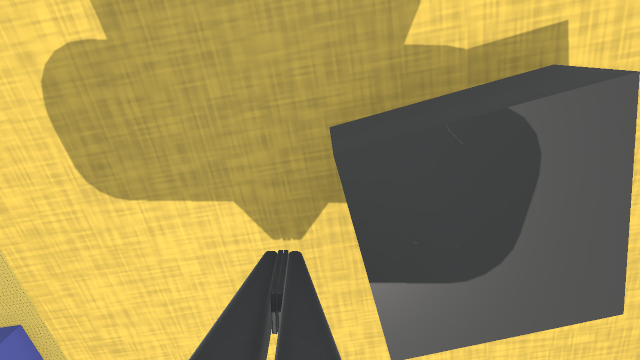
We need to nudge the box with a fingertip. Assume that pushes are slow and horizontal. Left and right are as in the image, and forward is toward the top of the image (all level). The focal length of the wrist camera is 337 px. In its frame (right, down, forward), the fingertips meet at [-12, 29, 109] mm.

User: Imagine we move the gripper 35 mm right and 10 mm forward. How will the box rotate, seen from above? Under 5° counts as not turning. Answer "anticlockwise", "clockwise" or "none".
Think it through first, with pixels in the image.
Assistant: The push goes from [283, 268] to [393, 241].
In the image, it goes mostly right.
The center of mass is at [470, 217]. Projected to the push's height, it's at [474, 221].
The push's line passes through the center of mass.
Pushing right, through the center of mass, slides it with almost no turn.
Answer: none

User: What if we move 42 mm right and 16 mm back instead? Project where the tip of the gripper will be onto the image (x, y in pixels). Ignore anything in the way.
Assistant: [409, 306]

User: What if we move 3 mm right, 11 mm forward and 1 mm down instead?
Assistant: [291, 237]

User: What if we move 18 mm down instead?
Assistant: [288, 238]
